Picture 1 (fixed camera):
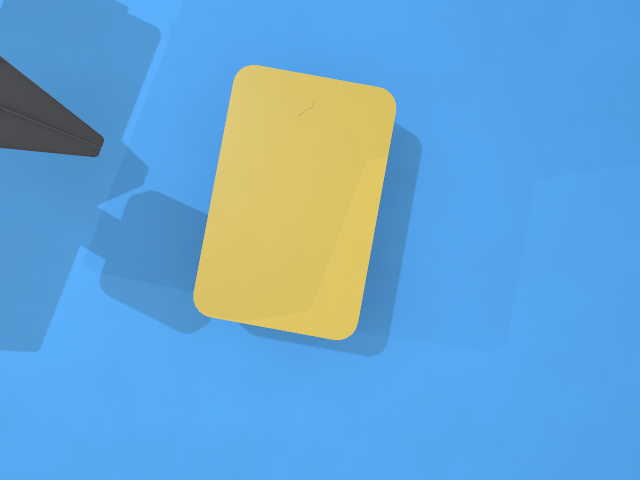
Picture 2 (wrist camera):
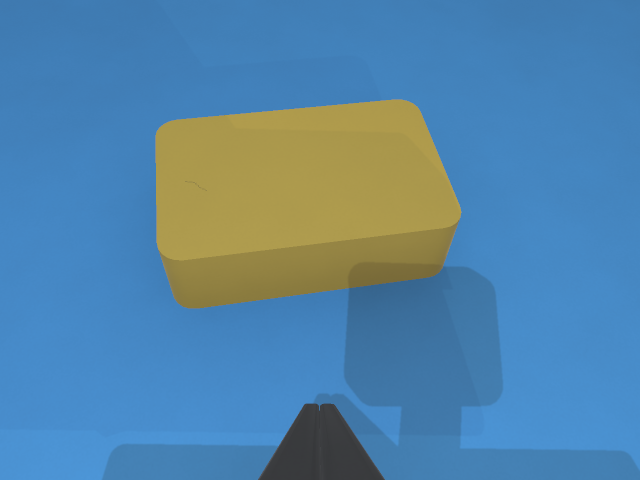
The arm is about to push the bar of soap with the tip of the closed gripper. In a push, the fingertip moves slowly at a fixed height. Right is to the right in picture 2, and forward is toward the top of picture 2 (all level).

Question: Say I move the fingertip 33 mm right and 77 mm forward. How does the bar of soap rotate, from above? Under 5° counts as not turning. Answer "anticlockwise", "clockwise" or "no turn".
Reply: anticlockwise
